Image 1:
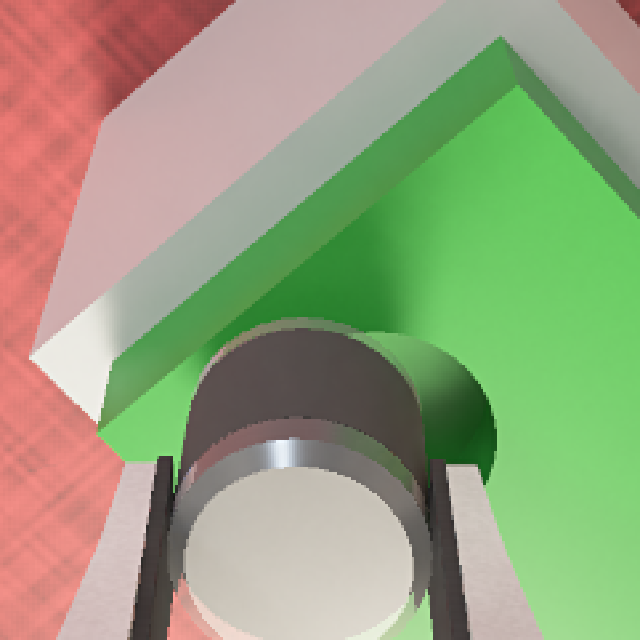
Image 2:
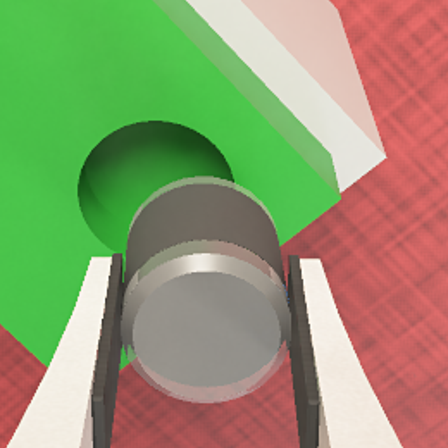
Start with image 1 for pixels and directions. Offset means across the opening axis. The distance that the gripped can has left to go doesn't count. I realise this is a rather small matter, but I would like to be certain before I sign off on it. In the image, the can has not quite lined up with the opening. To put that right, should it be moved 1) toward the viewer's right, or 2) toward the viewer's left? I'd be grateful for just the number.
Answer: 1
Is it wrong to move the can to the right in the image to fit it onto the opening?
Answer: No
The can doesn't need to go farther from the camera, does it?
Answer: Yes, it does.
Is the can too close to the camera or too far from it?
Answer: Too close
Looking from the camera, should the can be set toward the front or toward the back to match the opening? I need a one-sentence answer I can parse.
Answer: It should be set toward the back.
